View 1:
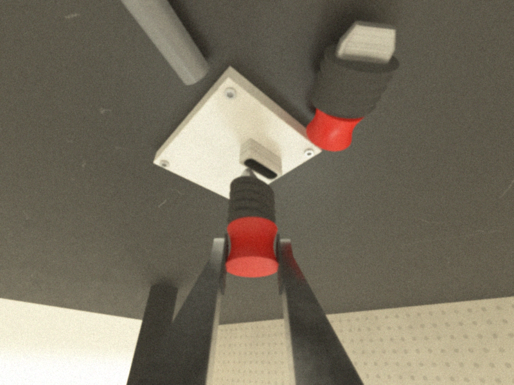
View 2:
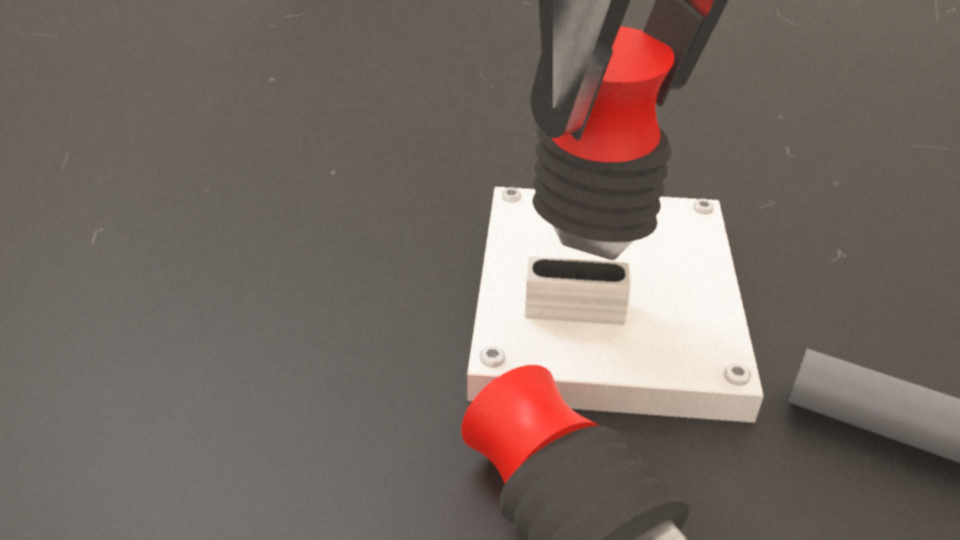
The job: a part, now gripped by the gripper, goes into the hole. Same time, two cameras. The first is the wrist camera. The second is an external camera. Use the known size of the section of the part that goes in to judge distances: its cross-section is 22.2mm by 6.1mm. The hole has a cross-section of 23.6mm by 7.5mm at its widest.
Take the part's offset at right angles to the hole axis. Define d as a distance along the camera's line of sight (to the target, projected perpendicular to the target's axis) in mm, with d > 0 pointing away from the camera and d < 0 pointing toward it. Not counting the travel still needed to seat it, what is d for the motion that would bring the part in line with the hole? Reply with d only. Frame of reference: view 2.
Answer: -5
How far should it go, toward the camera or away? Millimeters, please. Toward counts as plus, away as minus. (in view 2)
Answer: +5 mm
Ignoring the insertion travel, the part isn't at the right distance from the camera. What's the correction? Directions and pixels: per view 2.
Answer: Bring it closer to the camera.
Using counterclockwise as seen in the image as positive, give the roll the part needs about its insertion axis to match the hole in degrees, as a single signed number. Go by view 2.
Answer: 20
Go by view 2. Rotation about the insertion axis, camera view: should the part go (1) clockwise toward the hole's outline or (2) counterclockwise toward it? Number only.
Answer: 2
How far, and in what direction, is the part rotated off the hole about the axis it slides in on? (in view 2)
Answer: 20 degrees clockwise
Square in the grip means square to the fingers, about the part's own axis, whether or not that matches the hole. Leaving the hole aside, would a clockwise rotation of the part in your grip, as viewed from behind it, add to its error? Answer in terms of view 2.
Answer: No
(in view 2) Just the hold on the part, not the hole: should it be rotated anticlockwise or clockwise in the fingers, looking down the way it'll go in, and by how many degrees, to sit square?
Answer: Clockwise, 29°
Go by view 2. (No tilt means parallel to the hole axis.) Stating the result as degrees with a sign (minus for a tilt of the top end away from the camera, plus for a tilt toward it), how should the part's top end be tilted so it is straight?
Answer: -3°
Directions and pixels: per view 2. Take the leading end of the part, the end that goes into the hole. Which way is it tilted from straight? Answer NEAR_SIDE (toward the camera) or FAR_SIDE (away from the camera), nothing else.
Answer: FAR_SIDE
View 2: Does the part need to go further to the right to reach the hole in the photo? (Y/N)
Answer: N
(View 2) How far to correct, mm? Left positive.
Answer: 2 mm
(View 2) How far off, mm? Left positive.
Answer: -2 mm
